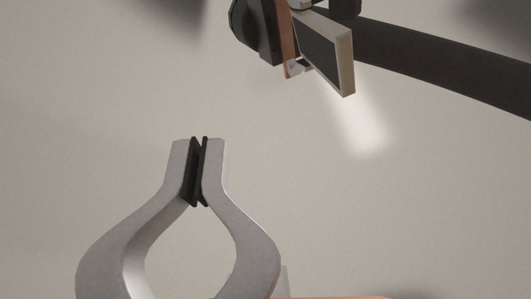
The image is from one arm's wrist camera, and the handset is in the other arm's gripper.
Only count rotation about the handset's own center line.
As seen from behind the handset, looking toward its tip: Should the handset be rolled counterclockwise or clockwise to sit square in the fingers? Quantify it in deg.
Counterclockwise, 9 degrees
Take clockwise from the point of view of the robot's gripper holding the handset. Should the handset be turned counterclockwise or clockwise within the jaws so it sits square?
Counterclockwise
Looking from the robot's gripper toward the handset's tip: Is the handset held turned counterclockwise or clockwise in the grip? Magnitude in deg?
Clockwise, 9 degrees
